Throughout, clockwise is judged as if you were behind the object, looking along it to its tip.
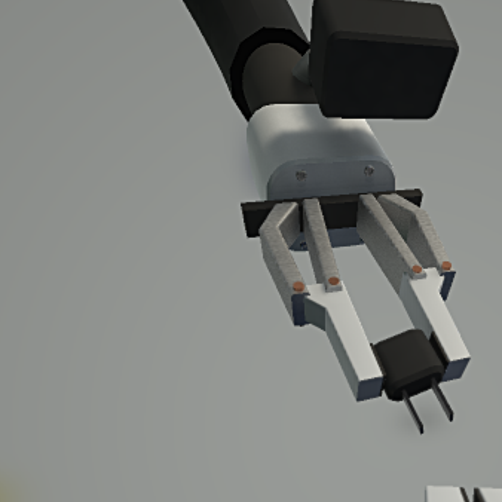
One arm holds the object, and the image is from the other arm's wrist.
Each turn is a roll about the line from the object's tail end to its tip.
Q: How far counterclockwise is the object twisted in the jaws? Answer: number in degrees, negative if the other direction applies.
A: -15
